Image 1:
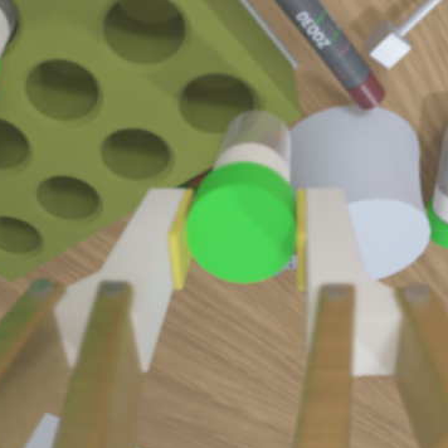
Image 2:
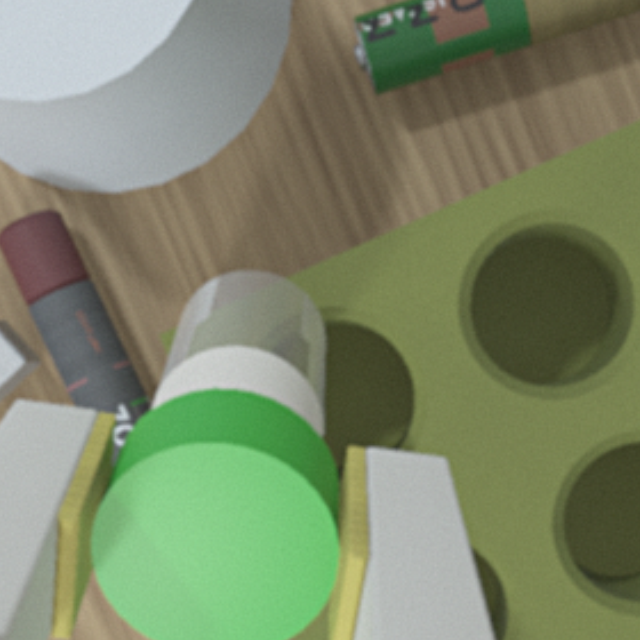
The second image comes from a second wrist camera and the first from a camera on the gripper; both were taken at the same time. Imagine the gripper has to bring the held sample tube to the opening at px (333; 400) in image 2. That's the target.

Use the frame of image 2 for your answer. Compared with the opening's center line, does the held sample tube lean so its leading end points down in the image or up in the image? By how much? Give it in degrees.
Up, 22°
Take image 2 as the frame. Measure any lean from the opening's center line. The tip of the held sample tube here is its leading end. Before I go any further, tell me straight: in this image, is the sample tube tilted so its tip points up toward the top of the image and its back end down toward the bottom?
Yes
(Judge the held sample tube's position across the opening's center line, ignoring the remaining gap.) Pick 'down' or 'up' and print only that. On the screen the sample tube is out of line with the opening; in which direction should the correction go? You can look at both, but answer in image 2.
down
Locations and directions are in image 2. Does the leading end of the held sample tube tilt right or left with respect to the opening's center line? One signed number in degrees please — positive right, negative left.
-3
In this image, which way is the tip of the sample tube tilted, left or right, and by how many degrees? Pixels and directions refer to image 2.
Left, 3 degrees
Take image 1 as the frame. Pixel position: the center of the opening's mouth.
(216, 108)
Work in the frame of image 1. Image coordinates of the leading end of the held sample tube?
(257, 141)
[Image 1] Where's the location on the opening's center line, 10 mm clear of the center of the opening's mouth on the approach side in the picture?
(216, 127)
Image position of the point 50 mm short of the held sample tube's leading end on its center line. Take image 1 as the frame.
(245, 207)
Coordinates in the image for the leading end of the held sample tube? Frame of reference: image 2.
(252, 338)
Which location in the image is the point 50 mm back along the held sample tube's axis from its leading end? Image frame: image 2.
(226, 489)
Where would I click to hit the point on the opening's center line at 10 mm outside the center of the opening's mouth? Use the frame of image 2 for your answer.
(330, 402)
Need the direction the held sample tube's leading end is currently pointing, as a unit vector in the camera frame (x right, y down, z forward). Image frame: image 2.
[0.00, -0.44, 0.90]
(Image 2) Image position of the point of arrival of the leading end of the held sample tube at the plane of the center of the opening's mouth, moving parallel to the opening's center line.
(259, 339)
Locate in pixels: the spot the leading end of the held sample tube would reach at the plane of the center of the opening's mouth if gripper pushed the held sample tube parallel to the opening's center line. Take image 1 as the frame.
(256, 123)
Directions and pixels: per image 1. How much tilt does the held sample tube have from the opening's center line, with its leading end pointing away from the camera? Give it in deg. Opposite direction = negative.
22
